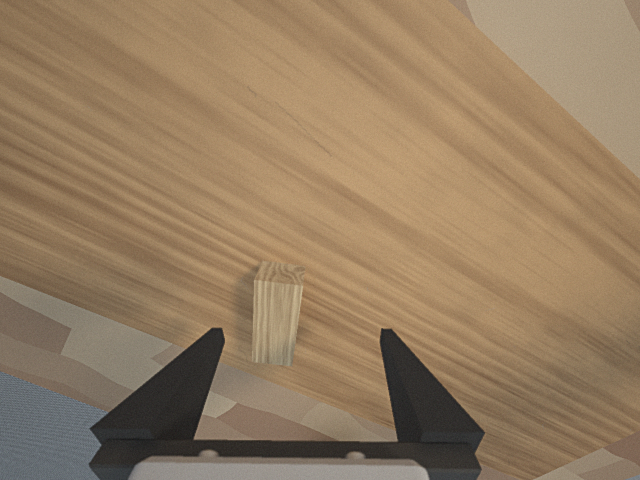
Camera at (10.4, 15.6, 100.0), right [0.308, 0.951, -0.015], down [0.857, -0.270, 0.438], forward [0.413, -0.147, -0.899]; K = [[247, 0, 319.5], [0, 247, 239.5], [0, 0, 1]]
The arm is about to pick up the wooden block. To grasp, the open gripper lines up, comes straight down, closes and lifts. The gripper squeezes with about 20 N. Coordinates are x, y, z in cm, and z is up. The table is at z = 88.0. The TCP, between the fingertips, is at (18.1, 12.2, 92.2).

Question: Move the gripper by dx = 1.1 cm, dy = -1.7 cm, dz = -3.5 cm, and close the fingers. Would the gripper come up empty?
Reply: No

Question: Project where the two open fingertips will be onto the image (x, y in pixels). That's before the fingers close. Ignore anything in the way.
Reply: (228, 307) and (343, 308)

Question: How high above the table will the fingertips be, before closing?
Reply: 0.7 cm

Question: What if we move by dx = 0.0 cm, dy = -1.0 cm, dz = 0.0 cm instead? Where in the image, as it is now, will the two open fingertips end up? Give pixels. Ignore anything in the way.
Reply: (203, 339) and (357, 339)

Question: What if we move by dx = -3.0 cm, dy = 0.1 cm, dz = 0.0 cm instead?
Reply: (189, 278) and (366, 278)
